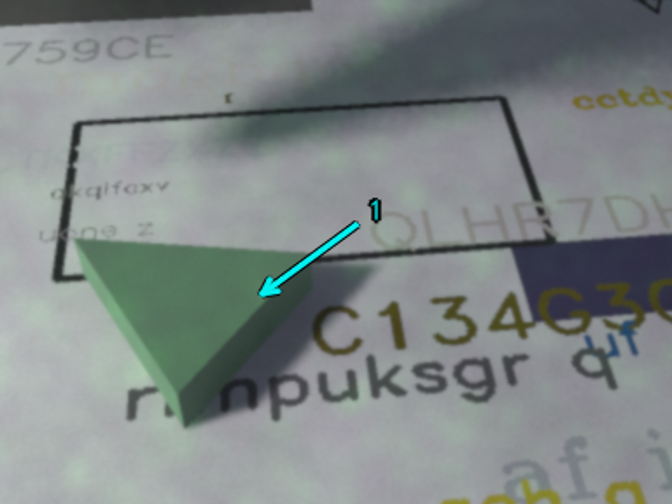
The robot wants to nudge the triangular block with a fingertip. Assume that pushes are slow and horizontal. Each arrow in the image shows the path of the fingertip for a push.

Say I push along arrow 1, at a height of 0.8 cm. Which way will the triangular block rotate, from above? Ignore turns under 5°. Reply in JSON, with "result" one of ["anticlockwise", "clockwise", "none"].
{"result": "clockwise"}
